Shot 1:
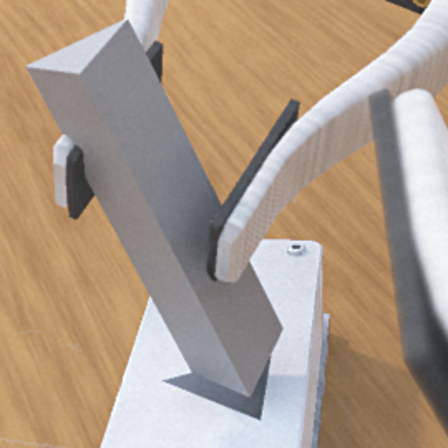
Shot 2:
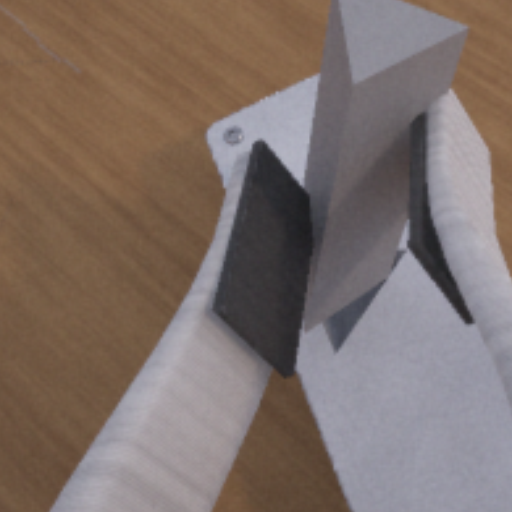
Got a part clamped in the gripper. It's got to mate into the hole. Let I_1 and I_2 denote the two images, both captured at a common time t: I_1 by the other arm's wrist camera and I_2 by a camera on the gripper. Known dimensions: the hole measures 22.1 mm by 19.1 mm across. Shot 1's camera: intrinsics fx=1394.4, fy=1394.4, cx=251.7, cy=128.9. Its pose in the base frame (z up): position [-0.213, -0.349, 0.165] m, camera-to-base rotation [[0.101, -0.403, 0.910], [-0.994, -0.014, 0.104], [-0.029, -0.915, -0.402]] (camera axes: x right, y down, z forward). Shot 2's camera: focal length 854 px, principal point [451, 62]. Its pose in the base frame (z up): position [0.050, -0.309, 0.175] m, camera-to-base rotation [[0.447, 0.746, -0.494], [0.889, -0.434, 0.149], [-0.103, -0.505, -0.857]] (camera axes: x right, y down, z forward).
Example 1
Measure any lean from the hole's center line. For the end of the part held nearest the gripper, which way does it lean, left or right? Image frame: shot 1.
left
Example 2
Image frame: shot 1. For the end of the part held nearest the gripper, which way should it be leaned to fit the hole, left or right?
right
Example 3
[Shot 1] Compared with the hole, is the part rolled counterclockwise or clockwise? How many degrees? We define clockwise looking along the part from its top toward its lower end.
clockwise, 15°
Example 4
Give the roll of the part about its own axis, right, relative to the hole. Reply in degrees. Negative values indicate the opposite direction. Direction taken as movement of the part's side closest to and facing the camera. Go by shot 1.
-15
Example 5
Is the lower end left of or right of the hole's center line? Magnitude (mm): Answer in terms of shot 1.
right, 1.9 mm
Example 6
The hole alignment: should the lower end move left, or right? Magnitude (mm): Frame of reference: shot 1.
left, 1.9 mm
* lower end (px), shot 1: [241, 365]
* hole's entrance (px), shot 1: [231, 383]
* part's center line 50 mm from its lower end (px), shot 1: [118, 130]
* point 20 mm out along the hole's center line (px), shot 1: [227, 285]
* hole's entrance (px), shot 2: [344, 282]
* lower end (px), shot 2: [329, 281]
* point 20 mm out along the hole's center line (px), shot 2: [318, 247]
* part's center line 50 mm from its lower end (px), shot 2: [369, 104]
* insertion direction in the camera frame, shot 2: [0.10, 0.51, 0.86]
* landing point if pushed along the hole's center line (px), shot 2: [334, 287]
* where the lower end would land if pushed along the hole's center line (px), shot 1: [242, 383]
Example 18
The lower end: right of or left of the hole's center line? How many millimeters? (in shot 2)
left, 1.7 mm
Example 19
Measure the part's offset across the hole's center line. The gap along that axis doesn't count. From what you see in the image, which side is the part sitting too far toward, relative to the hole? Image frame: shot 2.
The left
